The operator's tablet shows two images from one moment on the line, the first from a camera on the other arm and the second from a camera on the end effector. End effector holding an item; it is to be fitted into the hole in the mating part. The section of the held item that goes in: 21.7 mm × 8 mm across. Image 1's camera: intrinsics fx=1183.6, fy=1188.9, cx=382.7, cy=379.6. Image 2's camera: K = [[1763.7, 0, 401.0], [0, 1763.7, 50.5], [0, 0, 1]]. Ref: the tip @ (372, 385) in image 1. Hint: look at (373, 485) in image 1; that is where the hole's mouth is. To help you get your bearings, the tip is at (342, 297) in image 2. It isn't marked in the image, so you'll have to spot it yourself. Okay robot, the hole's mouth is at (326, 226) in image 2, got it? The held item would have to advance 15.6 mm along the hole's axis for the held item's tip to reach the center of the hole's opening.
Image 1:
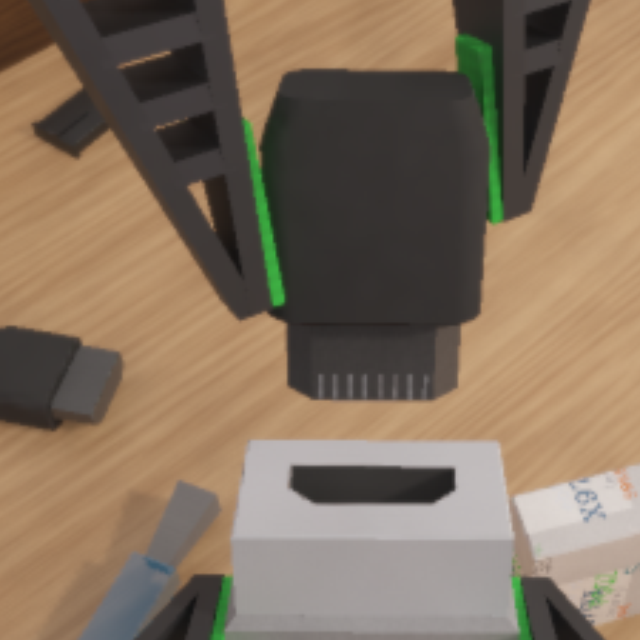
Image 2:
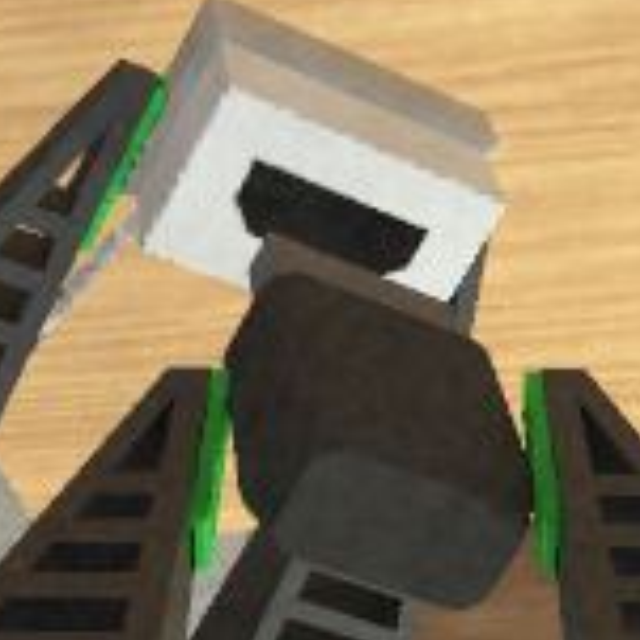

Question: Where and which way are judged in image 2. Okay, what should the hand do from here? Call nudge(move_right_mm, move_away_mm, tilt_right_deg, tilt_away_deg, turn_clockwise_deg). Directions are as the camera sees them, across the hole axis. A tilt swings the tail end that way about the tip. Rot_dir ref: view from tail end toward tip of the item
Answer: nudge(0.1, 0.1, 0, 0, 0)
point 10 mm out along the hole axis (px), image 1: (373, 422)
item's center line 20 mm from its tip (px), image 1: (374, 241)
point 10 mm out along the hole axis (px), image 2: (337, 270)
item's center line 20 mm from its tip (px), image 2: (369, 405)
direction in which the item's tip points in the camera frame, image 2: [-0.16, -0.39, 0.91]
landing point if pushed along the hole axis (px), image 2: (325, 226)
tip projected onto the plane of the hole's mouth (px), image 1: (371, 485)
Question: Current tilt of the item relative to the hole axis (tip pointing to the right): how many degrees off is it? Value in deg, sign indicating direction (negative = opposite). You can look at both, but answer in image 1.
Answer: 0
